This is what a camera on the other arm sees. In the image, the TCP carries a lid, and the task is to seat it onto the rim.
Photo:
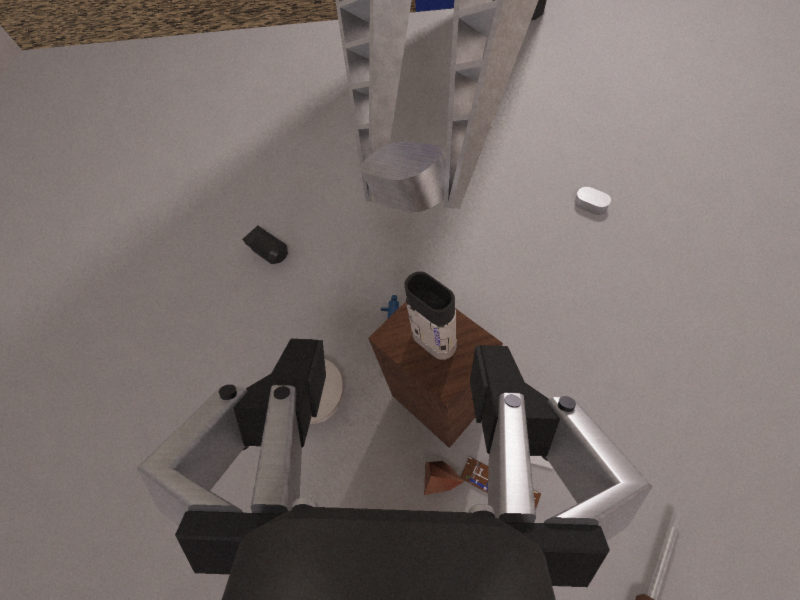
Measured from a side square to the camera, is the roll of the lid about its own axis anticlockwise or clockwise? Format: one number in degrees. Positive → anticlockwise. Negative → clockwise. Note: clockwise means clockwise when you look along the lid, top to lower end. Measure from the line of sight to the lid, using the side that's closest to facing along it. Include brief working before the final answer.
Across its lower end, its midline runs from [392, 208] to [432, 175]
Square to the camera, that would run from [386, 203] to [438, 179]
So it's rolled about 30° anticlockwise
Final answer: 30
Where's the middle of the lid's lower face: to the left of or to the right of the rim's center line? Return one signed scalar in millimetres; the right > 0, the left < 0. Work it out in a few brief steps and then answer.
Lower end at [412, 191], rim at [429, 291]
Gap along the axis ≈ 68.7 mm
Pushed straight on, it lands at [424, 293]
Its miss has a component of 4.8 px to the left
Scale that way ≈ 2.09 px/mm
Offset = 4.8 / 2.09 = 2.3 mm
Final answer: -2.3
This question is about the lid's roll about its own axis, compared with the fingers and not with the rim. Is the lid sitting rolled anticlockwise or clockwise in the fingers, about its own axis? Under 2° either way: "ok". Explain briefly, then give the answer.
Across its lower end, its midline runs from [392, 208] to [432, 175]
Square in the fingers, that would run from [396, 208] to [427, 174]
So it's rolled about 12° clockwise
Final answer: Clockwise
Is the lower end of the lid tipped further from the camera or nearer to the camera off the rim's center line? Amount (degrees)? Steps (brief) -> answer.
Lower end at [412, 191]
10 mm back along its center line: [401, 165]
If it were straight, that would be at [409, 168]
The difference has a component of 6.3 px further from the camera
At about 2.19 px/mm, that's 6.3 / 2.19 = 2.9 mm
Its top leans asin(2.9 / 10) = 17° that way, so its lower end points nearer to the camera
Final answer: Nearer, 17°
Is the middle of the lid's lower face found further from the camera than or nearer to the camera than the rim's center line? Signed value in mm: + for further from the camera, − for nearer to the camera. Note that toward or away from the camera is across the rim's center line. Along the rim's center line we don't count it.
-1.1
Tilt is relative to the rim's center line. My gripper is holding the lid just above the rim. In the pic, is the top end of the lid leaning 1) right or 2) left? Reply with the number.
2
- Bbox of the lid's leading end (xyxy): [375, 172, 453, 213]
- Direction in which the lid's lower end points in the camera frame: [0.37, 0.68, 0.63]
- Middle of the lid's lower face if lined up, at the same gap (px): [418, 187]
